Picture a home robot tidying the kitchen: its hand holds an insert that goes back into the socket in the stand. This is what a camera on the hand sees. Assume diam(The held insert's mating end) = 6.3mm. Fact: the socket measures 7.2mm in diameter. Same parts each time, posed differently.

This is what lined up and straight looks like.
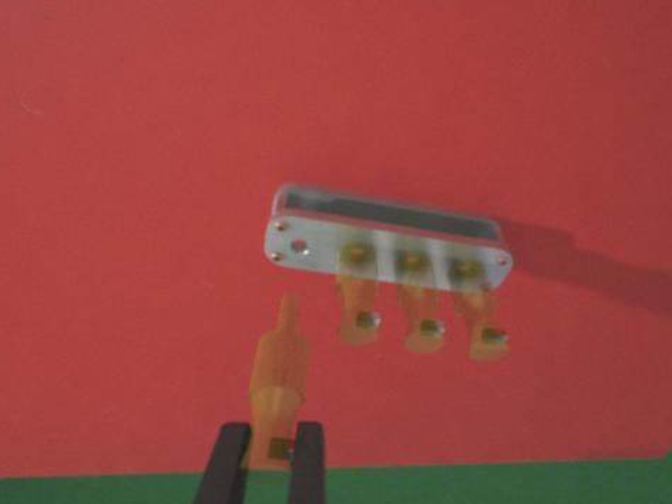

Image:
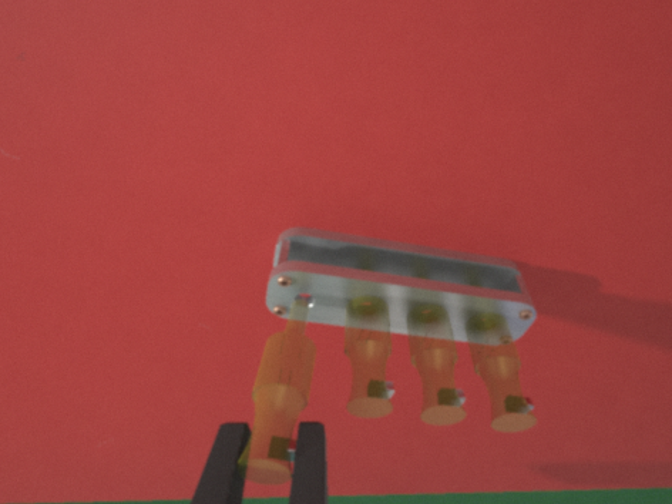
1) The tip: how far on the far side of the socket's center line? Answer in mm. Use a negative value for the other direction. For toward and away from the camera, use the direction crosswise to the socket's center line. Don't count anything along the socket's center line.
-2.2

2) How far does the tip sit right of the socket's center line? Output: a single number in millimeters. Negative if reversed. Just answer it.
-1.0

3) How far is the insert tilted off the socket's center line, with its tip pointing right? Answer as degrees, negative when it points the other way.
+4

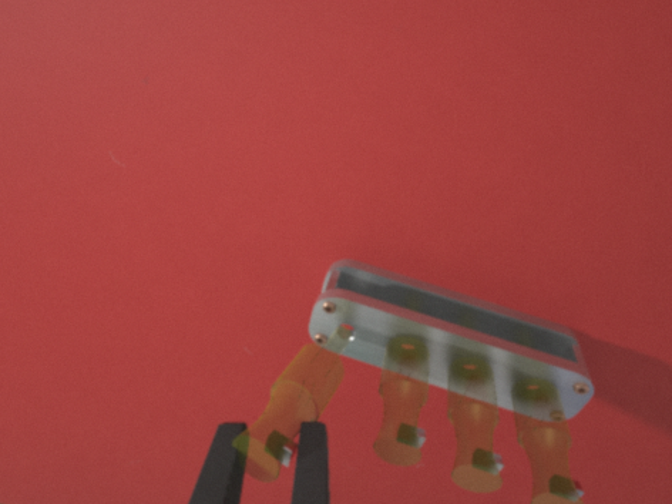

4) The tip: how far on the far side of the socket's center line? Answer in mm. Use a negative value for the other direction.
-2.1

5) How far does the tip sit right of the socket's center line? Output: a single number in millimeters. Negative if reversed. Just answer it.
-0.5

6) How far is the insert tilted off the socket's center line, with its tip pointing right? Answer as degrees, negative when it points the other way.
+14

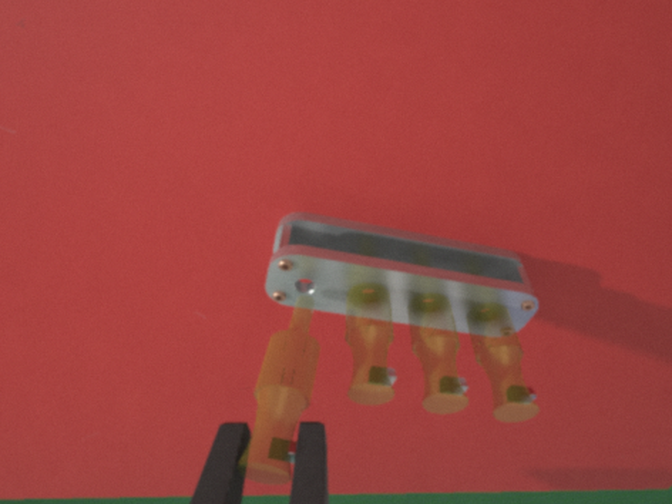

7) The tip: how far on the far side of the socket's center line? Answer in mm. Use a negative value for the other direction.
+1.1

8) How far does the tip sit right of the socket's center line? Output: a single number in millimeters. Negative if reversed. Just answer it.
+1.0

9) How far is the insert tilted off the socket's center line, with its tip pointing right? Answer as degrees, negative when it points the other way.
+6

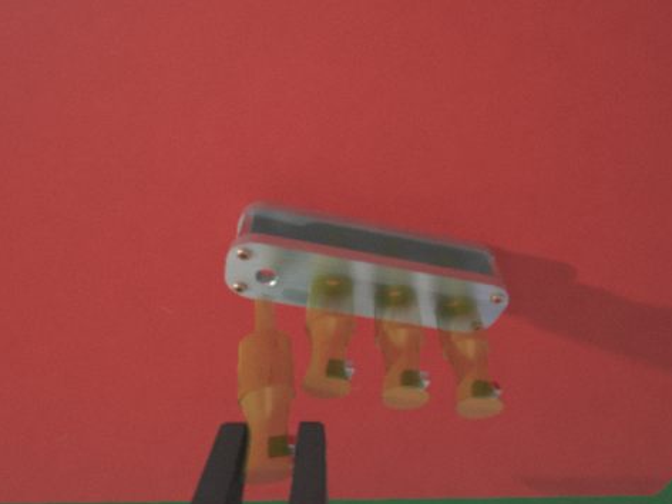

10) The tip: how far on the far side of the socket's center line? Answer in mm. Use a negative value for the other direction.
+6.3

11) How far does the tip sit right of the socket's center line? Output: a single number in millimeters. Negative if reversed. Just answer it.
+1.2

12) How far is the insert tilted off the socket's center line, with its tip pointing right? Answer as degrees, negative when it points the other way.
-11

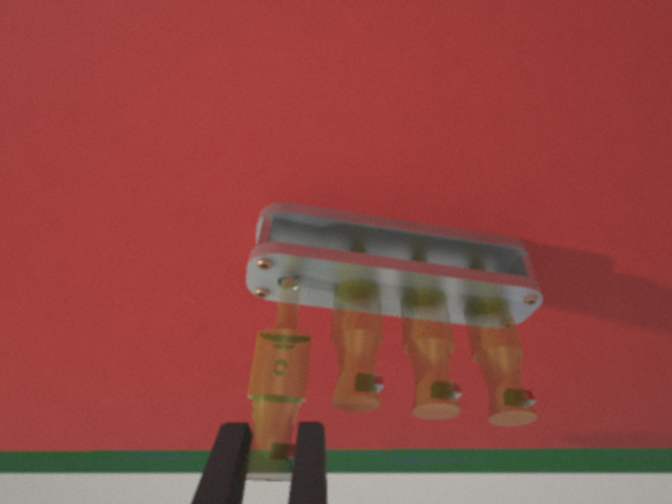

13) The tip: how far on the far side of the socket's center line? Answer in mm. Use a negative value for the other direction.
-3.0

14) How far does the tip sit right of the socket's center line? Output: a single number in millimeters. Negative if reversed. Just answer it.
+1.1

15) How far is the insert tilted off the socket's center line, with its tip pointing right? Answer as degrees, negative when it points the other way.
-1

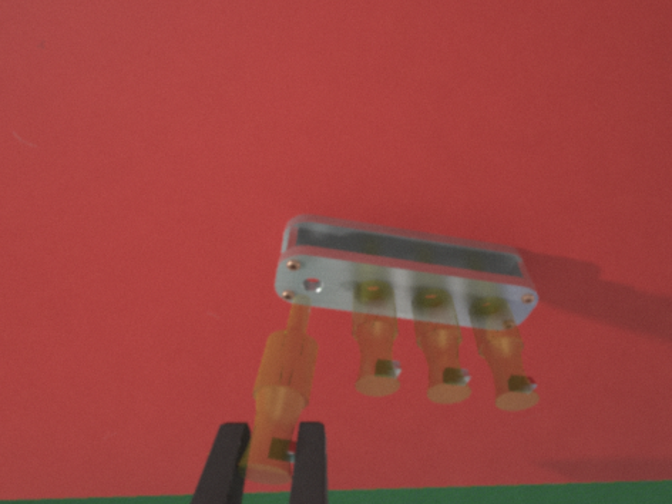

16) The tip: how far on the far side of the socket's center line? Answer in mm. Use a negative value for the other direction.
-3.9

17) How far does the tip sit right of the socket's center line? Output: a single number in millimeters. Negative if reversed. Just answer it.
-2.7

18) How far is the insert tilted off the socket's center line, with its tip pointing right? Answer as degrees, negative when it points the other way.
+5
